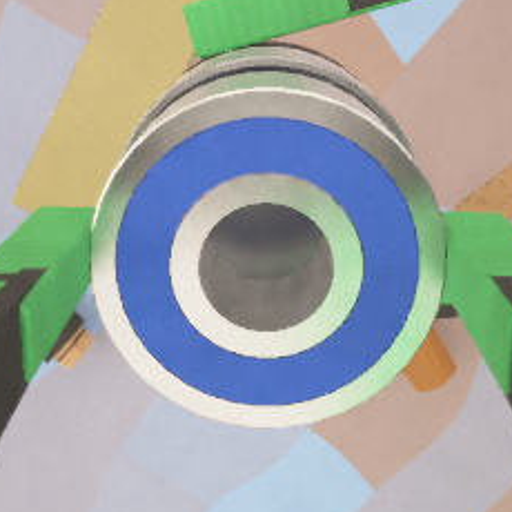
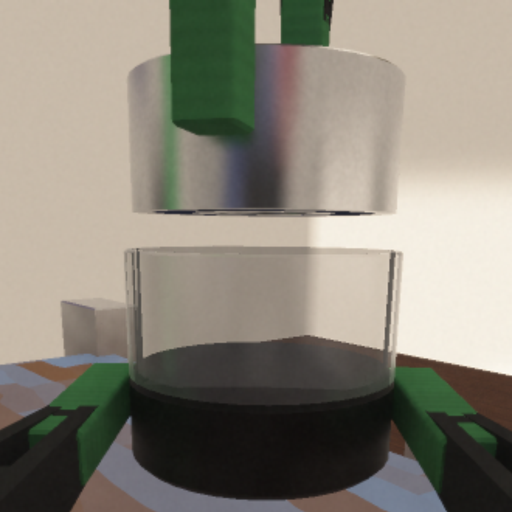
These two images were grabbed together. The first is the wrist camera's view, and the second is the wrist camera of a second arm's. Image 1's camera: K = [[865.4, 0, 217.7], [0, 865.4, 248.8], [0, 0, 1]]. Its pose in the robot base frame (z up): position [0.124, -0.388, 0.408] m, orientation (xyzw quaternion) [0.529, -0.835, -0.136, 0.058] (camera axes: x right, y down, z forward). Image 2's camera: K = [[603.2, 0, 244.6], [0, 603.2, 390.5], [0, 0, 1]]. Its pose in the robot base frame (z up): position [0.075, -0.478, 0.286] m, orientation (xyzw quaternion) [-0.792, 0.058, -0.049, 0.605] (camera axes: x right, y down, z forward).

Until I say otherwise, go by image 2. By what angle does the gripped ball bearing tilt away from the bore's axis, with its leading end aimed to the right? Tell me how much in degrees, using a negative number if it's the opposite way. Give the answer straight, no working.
0

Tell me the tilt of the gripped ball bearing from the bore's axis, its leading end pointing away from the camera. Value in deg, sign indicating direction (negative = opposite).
0

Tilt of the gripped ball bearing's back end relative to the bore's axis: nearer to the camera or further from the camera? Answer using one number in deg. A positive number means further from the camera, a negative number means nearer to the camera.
0

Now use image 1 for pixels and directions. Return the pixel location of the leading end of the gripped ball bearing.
(265, 225)

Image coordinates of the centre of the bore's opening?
(265, 215)

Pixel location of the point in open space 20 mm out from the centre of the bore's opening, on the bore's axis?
(265, 254)

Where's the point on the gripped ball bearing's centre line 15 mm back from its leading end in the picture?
(265, 257)

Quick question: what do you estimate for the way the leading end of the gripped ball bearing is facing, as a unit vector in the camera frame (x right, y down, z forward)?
[0.05, -0.29, 0.96]

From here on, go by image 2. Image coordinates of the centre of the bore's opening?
(263, 249)

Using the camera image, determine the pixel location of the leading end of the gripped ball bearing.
(263, 213)

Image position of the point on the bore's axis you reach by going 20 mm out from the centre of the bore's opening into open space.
(264, 122)

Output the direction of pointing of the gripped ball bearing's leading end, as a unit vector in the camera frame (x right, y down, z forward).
[-0.01, 0.97, 0.26]

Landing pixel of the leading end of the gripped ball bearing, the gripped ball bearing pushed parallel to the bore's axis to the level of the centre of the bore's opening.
(263, 249)

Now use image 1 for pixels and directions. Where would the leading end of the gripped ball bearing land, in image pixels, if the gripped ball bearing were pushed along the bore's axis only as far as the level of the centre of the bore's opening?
(265, 215)

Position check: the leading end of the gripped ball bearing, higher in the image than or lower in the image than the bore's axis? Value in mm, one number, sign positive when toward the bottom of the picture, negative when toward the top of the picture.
0
